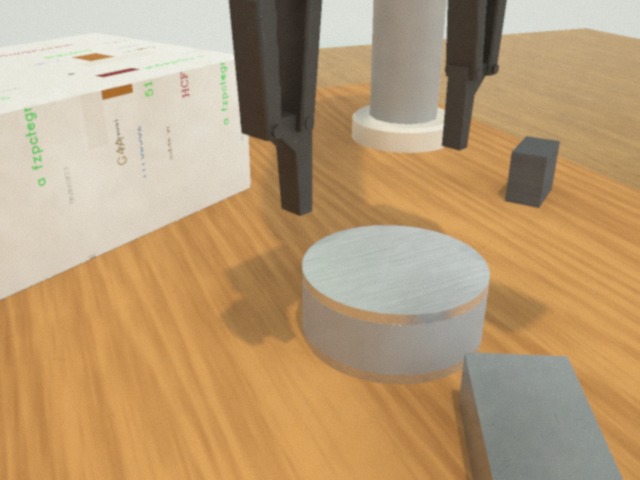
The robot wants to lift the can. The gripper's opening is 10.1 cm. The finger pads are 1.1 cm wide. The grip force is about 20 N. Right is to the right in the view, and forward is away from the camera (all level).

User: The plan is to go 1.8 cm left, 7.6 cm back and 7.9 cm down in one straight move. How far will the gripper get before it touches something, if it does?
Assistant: About 5.9 cm
